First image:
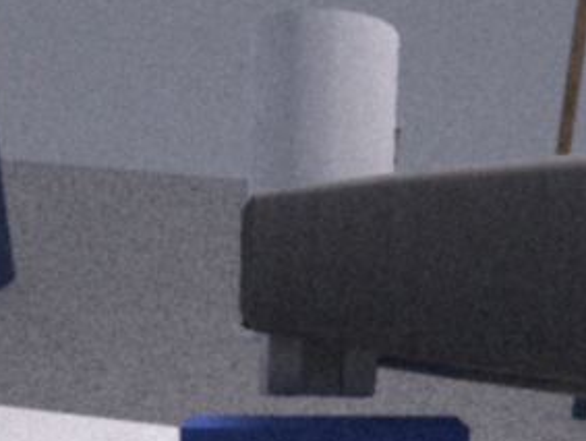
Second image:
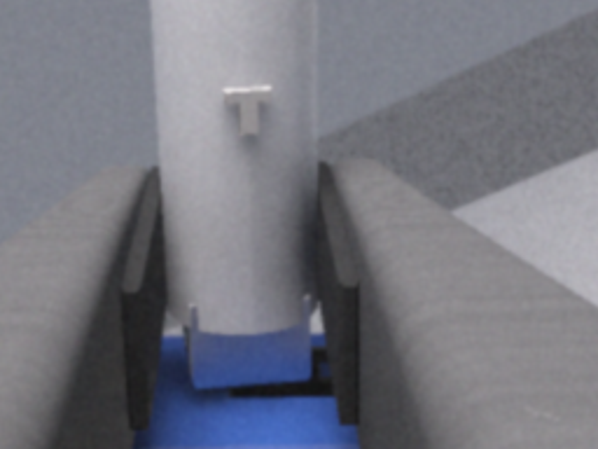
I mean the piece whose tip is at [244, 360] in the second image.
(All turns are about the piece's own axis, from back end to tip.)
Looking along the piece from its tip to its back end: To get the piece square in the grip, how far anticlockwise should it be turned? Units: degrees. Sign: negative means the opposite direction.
+8
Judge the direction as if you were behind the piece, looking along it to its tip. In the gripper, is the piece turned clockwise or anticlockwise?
anticlockwise
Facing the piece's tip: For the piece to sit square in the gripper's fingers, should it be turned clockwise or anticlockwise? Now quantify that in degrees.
anticlockwise, 8°
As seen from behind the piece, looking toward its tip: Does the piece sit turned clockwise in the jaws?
no
